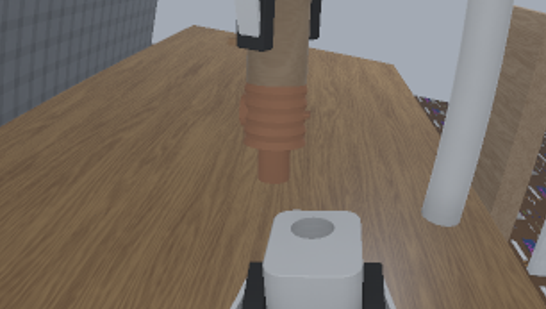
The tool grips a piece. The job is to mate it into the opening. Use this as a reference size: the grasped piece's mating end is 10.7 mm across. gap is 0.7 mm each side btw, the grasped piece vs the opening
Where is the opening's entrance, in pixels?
(312, 227)
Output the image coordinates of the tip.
(273, 178)
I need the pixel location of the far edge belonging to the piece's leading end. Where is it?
(273, 174)
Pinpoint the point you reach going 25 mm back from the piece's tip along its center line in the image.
(275, 104)
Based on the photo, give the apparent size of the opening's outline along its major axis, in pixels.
43
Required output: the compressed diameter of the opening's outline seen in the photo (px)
21
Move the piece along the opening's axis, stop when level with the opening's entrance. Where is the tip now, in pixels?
(273, 181)
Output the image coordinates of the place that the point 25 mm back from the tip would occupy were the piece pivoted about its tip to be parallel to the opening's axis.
(270, 106)
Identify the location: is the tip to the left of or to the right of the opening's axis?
left
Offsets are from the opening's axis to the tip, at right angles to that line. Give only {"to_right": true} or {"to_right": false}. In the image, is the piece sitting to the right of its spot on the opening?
{"to_right": false}
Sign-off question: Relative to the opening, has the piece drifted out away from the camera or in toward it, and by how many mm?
Out away from the camera, 32 mm
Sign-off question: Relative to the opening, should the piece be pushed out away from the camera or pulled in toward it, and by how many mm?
In toward the camera, 32 mm
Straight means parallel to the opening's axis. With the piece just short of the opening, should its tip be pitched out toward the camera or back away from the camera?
Back away from the camera
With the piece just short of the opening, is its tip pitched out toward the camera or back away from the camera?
Out toward the camera
